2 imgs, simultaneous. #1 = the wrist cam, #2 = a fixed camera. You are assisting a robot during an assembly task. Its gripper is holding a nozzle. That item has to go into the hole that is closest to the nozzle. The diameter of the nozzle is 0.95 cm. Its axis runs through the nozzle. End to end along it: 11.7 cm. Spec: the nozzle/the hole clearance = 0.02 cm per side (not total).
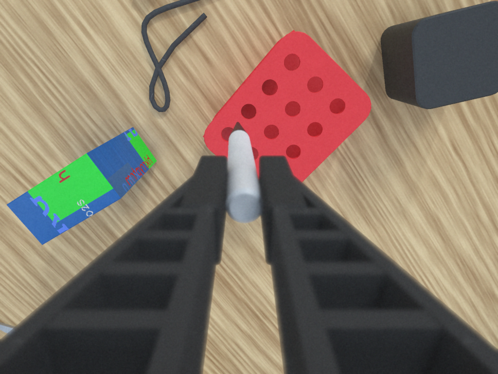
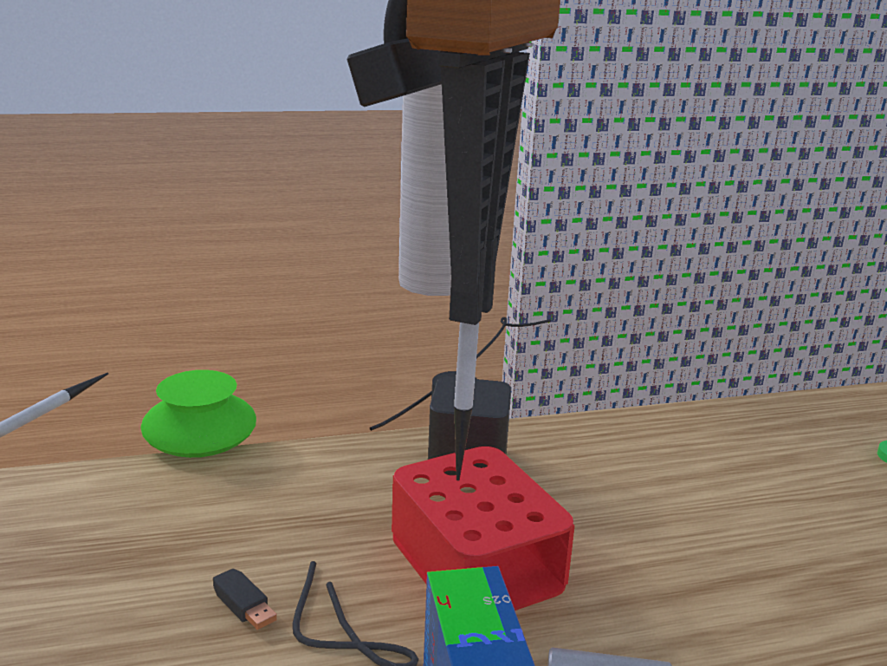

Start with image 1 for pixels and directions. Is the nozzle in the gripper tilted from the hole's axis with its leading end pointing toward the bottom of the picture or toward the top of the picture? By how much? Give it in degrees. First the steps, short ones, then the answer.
Leading end at (237, 123)
50 mm back along its center line: (239, 144)
If it were straight, that would be at (232, 144)
The difference has a component of 0.4 px toward the top of the picture
At about 2.26 px/mm, that's 0.4 / 2.26 = 0.2 mm
Its rear end leans asin(0.2 / 50) = 0° that way
Answer: 0°

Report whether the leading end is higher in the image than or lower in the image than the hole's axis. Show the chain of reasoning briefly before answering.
Leading end at (237, 123), hole at (248, 111)
Gap along the axis ≈ 26.9 mm
Pushed straight in, it lands at (239, 115)
Its miss has a component of 4.3 px toward the bottom of the picture
Scale that way ≈ 1.57 px/mm
Offset = 4.3 / 1.57 = 2.7 mm
Answer: Lower

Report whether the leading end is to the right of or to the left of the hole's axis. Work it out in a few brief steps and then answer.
Leading end at (237, 123), hole at (248, 111)
Gap along the axis ≈ 26.9 mm
Pushed straight in, it lands at (239, 115)
Its miss has a component of 8.8 px to the left
Scale that way ≈ 1.55 px/mm
Offset = 8.8 / 1.55 = 5.7 mm
Answer: Left

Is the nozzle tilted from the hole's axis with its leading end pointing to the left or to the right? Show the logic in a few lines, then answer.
Leading end at (237, 123)
50 mm back along its center line: (239, 144)
If it were straight, that would be at (232, 144)
The difference has a component of 7.4 px to the right
At about 2.31 px/mm, that's 7.4 / 2.31 = 3.2 mm
Its rear end leans asin(3.2 / 50) = 4° that way, so its leading end points to the left
Answer: Left
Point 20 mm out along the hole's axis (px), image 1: (248, 116)
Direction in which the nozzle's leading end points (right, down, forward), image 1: [-0.03, -0.34, 0.94]
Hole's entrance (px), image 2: (454, 515)
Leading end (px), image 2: (457, 480)
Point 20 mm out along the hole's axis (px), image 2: (456, 484)
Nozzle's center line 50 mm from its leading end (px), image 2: (464, 393)
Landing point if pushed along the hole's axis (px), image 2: (455, 522)
